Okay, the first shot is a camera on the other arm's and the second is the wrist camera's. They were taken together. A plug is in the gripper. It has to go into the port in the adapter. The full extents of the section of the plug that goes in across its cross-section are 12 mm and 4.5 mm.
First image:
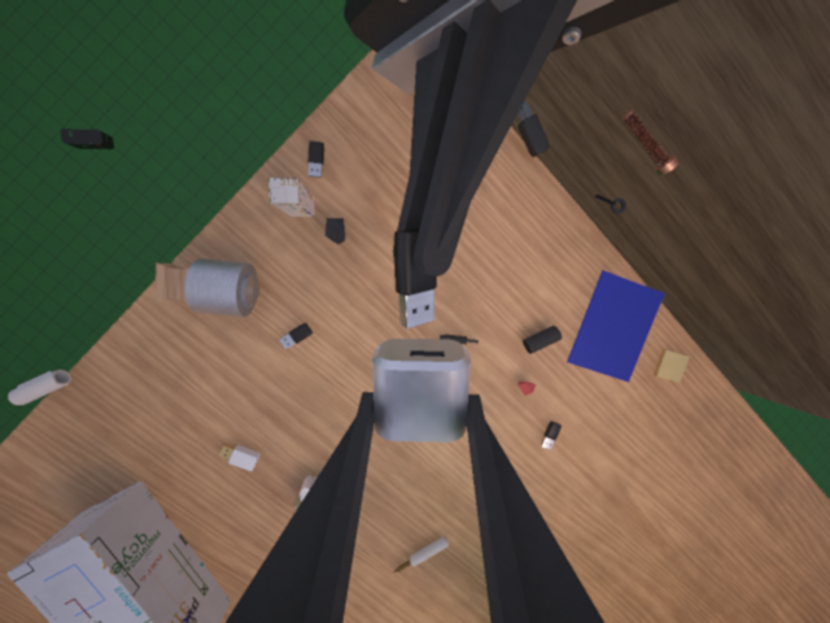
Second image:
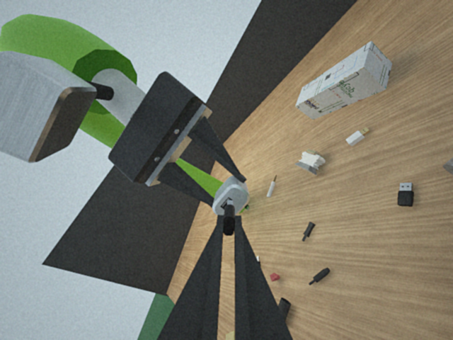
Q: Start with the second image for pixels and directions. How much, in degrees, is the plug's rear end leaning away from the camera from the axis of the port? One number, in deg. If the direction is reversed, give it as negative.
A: -3
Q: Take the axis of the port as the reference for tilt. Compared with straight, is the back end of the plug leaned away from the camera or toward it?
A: Toward the camera
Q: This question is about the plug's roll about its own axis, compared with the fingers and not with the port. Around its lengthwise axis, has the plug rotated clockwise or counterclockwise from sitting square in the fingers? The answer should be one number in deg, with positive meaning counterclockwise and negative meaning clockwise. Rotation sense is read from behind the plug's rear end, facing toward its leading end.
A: 0
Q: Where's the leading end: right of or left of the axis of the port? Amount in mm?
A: right, 3.4 mm
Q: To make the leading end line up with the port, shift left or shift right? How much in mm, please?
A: left, 3.4 mm
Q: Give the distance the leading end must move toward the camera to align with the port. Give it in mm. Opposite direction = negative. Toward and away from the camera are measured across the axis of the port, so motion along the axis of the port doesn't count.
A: -2.1
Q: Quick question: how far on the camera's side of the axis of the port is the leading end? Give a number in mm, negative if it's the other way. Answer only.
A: 2.1
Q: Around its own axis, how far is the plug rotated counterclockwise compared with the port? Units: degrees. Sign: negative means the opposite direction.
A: 38
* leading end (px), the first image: (417, 322)
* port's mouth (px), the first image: (427, 353)
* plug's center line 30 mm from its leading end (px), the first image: (415, 235)
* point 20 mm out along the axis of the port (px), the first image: (428, 299)
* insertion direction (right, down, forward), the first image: [-0.01, 0.95, 0.32]
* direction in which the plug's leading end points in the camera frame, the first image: [0.03, 0.93, 0.36]
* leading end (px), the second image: (230, 207)
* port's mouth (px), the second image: (226, 203)
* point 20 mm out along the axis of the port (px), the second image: (225, 214)
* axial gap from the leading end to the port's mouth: 11.1 mm
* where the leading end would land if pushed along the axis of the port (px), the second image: (230, 201)
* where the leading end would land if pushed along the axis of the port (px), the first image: (417, 351)
